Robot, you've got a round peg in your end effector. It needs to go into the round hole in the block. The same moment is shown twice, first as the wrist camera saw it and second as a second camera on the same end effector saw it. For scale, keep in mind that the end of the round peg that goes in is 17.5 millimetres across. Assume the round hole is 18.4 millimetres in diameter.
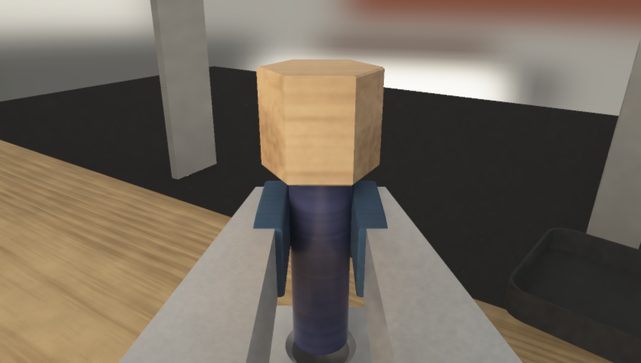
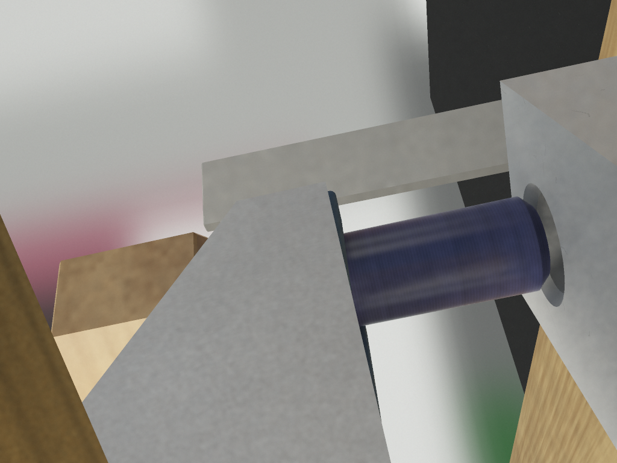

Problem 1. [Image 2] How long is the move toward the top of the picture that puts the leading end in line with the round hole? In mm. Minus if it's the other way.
-0.8
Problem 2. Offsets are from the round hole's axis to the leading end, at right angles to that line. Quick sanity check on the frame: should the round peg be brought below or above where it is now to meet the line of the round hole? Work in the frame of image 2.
Below
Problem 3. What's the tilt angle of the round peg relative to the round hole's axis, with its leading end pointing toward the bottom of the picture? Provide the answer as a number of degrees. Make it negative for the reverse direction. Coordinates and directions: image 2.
-1
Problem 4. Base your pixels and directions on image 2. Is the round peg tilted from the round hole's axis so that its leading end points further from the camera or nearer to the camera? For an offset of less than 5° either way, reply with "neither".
neither
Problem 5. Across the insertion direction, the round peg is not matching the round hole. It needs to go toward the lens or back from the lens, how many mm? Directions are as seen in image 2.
Toward the lens, 1.6 mm.
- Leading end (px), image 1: [320, 339]
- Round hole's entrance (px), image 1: [320, 344]
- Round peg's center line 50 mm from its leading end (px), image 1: [320, 198]
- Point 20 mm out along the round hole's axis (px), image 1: [321, 292]
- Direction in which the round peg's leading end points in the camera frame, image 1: [0.00, 0.92, 0.39]
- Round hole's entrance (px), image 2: [542, 244]
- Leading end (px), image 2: [537, 241]
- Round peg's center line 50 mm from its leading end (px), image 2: [269, 296]
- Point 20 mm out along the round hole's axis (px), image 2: [430, 266]
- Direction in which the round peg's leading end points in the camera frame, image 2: [0.97, -0.21, -0.09]
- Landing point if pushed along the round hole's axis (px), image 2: [539, 241]
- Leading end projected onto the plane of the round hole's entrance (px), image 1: [320, 340]
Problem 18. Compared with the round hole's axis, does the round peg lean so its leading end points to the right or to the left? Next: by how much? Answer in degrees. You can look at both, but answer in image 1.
Right, 1°
